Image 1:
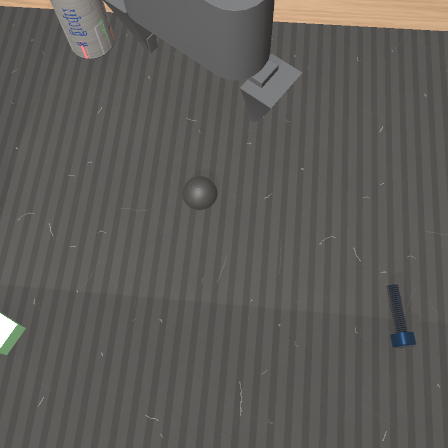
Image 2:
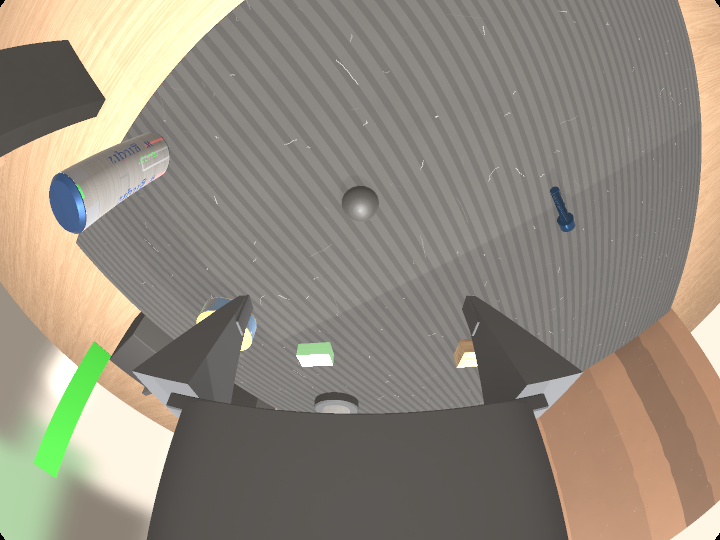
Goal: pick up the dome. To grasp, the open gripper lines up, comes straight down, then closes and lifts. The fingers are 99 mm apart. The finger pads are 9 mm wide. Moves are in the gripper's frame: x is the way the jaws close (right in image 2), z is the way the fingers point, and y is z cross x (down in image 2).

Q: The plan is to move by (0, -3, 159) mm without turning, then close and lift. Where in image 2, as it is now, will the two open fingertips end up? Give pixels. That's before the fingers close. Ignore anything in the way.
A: (305, 182) and (411, 182)

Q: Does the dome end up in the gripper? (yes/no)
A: no
